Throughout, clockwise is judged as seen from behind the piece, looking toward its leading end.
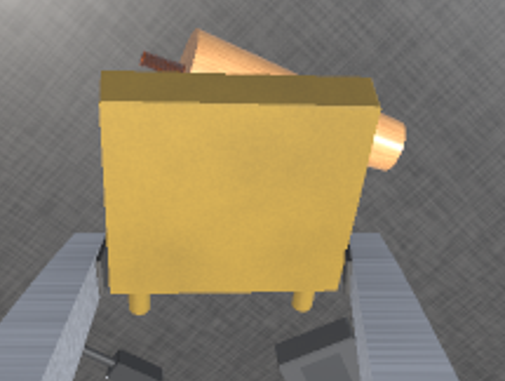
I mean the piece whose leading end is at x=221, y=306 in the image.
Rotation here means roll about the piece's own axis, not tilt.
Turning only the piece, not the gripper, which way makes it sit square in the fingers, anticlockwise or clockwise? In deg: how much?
clockwise, 7 degrees
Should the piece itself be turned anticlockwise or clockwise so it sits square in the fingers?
clockwise
